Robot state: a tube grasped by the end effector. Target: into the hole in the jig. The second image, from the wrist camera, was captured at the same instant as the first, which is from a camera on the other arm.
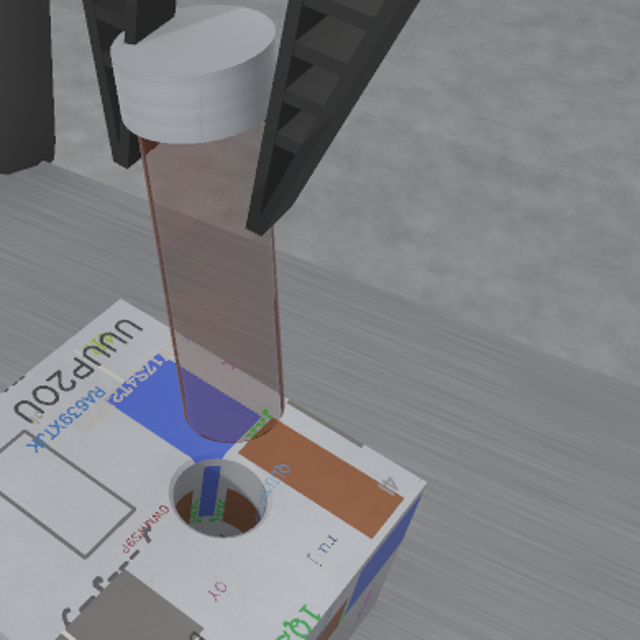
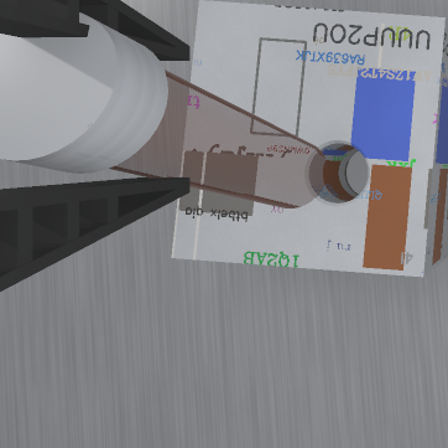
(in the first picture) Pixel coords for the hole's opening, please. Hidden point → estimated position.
(220, 494)
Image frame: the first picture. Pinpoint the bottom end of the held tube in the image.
(234, 409)
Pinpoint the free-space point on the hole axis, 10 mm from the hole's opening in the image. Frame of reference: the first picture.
(224, 471)
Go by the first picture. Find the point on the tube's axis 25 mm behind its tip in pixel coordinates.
(224, 327)
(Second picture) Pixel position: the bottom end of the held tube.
(295, 174)
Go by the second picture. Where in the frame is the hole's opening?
(337, 173)
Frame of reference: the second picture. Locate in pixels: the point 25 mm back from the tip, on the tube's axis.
(252, 159)
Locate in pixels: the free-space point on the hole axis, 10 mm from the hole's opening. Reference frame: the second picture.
(326, 173)
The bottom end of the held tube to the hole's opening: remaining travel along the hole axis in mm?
34.5 mm
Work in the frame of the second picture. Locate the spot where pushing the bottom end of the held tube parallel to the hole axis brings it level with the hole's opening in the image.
(337, 173)
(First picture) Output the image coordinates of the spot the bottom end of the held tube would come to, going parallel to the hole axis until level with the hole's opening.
(221, 494)
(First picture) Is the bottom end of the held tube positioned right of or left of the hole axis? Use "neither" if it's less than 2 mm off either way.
neither
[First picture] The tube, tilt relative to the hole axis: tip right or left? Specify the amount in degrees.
11 deg right
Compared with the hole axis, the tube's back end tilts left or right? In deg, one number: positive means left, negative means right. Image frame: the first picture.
11
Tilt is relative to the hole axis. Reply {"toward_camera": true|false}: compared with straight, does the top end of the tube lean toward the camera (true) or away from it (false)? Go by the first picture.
{"toward_camera": false}
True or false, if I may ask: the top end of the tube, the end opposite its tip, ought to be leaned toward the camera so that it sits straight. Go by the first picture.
True
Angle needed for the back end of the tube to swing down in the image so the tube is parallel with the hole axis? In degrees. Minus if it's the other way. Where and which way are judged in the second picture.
11
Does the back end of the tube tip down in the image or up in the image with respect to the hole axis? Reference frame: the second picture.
up
